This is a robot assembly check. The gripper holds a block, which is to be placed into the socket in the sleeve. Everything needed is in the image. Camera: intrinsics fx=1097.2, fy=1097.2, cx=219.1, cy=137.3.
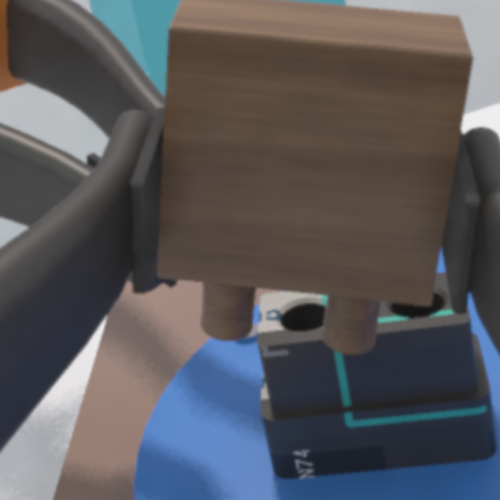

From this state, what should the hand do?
Tilt the block's top 14° to the left, pivoting on its bottom. Shift the block 13 mm to the right and 16 mm further from the camera. Then slide it straight in.
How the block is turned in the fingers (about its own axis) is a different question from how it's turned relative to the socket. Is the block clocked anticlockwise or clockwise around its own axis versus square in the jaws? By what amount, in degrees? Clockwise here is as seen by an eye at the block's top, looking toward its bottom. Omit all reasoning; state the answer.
0°
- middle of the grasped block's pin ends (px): (287, 334)
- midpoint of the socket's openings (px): (360, 307)
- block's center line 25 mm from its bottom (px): (301, 202)
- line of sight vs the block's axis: 55°
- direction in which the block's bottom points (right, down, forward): [-0.06, 0.90, 0.42]
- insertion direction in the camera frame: [0.19, 0.90, 0.39]
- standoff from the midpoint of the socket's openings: 8 mm
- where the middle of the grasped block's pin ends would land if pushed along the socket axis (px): (294, 372)
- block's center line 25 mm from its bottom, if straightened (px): (261, 202)
